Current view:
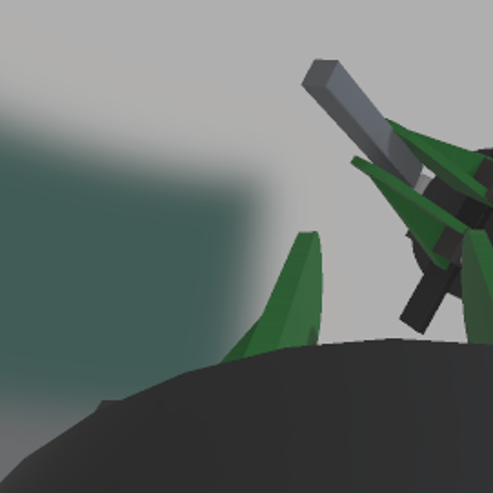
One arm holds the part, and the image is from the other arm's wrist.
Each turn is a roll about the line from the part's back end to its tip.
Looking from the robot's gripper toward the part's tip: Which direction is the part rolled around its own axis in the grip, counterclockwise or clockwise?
Clockwise
